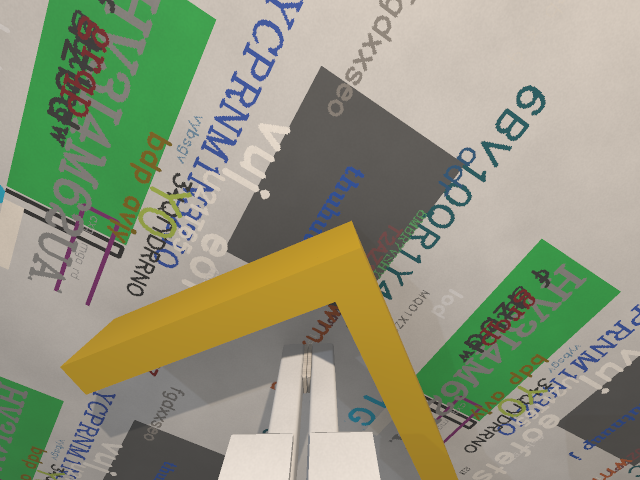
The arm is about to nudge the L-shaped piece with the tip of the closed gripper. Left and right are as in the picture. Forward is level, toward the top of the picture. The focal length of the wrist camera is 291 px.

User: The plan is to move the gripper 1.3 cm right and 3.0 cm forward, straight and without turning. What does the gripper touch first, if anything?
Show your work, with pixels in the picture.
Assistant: Path of the gripper's tip: (308, 351) to (336, 299)
Height above the table: 0.5 cm to 0.5 cm
After 1.8 cm, a finger hits the L-shaped piece at (361, 355).
Answer: The L-shaped piece

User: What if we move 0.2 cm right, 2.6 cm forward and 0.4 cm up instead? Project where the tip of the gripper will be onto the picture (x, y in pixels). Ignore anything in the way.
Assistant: (312, 311)
